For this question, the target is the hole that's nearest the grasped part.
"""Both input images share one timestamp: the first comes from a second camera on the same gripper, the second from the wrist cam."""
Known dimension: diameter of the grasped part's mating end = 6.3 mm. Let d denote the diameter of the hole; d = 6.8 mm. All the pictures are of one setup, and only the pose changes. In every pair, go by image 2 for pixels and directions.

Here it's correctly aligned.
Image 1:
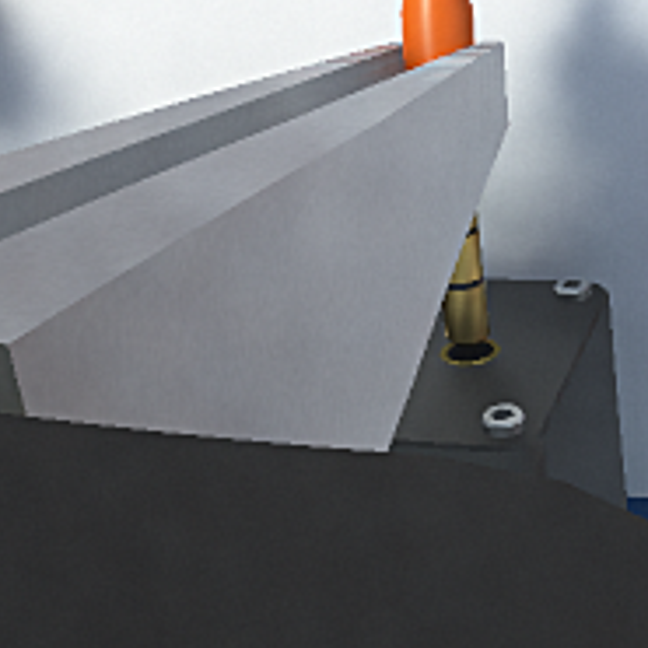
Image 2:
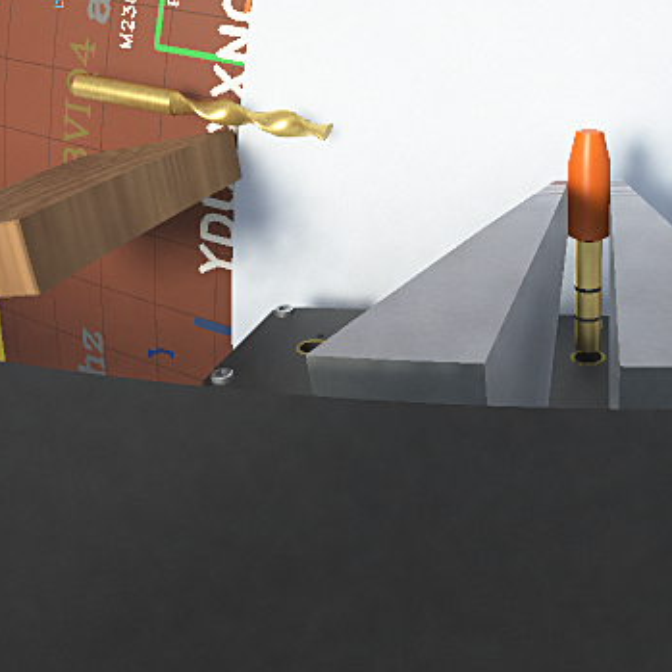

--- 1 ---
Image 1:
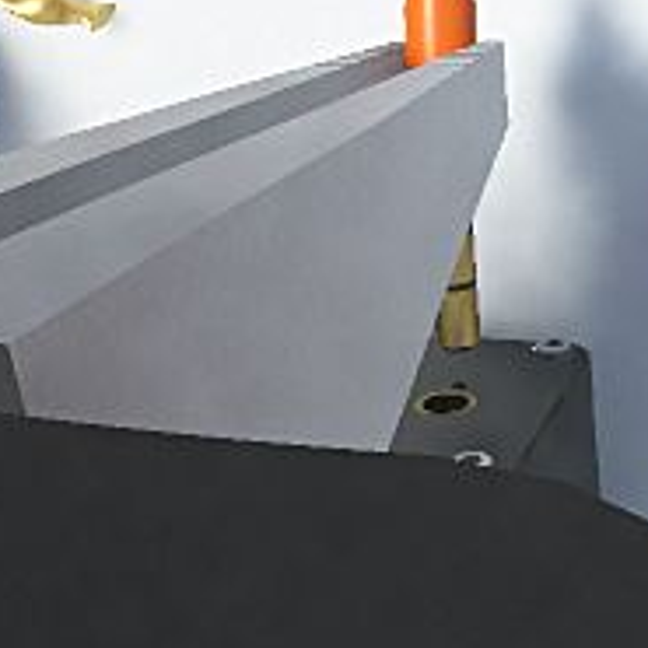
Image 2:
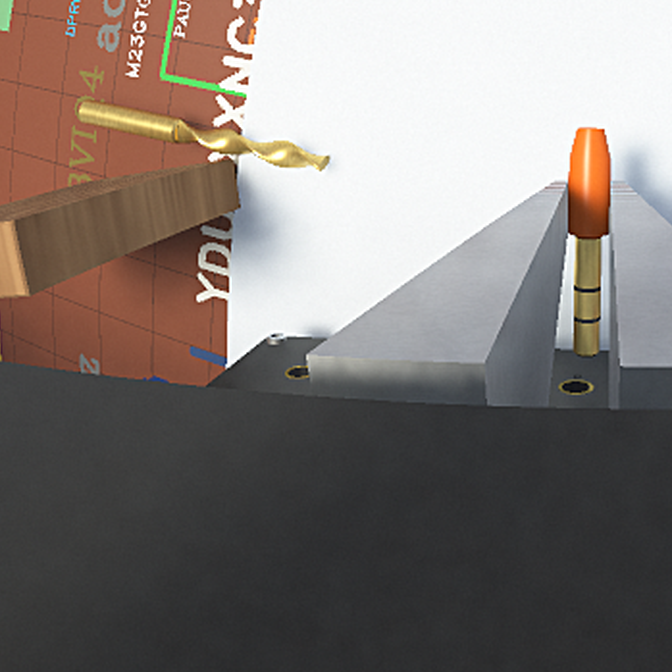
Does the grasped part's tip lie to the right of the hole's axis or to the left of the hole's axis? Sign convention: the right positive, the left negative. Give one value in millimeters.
2.5
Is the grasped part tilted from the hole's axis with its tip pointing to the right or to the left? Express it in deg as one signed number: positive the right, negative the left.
0
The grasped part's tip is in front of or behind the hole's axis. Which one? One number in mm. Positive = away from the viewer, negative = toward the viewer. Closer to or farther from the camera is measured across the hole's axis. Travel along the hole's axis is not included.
1.2
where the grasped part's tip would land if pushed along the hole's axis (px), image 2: (585, 385)
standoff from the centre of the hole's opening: 8.3 mm
